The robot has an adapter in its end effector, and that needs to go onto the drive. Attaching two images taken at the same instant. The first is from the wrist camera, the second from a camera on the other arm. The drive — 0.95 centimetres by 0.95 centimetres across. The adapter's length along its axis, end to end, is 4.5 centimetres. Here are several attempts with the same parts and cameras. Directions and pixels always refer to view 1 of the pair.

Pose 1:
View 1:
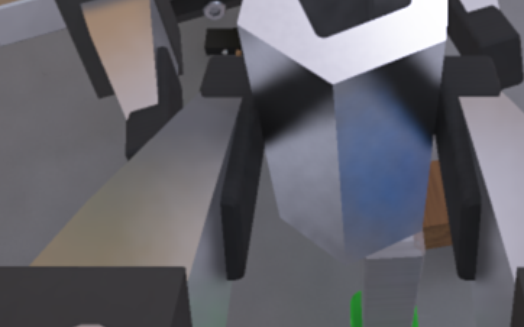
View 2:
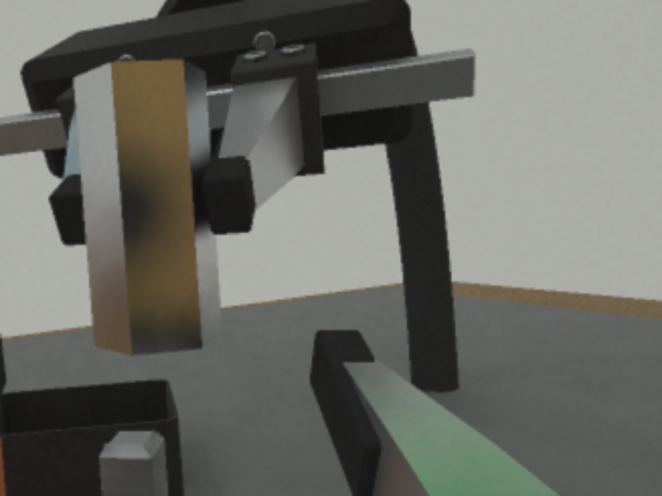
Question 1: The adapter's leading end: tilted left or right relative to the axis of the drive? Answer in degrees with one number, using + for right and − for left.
+1

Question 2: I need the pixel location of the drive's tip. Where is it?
(392, 223)

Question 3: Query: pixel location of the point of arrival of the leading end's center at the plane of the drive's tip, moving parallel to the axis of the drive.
(355, 230)

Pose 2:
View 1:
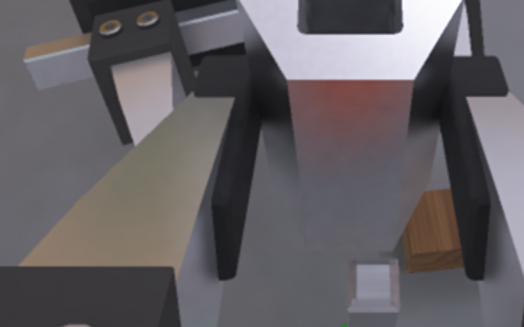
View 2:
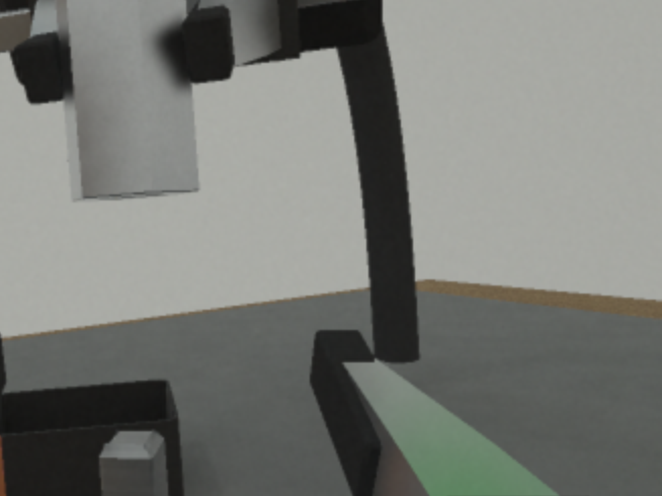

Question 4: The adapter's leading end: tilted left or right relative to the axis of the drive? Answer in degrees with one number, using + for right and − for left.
0

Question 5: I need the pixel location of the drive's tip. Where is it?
(373, 281)

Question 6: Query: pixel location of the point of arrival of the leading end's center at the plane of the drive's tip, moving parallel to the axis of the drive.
(350, 273)
